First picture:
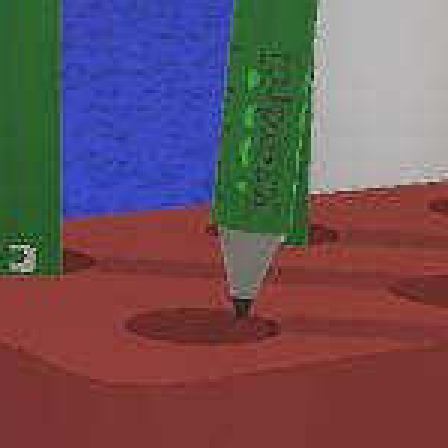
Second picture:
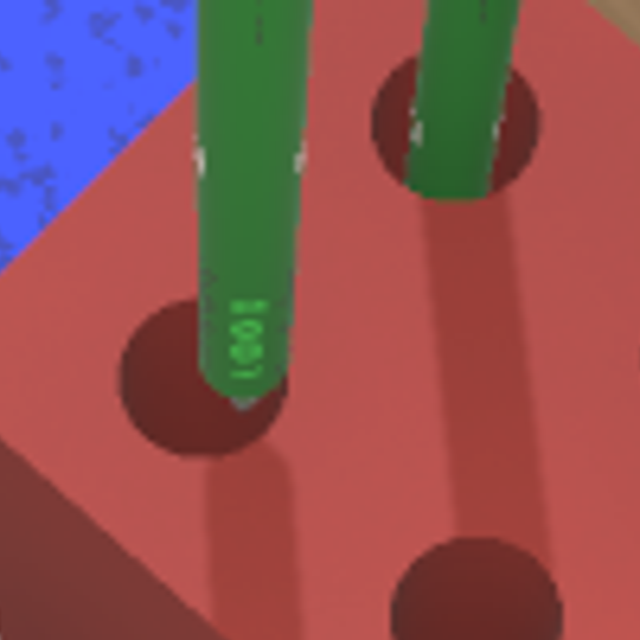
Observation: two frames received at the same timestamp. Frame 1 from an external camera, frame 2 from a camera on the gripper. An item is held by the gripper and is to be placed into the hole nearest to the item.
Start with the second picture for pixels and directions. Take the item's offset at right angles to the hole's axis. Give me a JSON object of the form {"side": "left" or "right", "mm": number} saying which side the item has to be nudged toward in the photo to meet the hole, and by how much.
{"side": "left", "mm": 3.3}

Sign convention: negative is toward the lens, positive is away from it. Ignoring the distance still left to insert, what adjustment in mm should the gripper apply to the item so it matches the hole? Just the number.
2.8

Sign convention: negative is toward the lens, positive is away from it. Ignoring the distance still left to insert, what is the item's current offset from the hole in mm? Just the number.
-2.8

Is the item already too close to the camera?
Yes

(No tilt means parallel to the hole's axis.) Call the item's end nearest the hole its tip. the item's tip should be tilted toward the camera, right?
yes

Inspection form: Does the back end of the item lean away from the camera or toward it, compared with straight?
The back end leans 5° toward the camera.
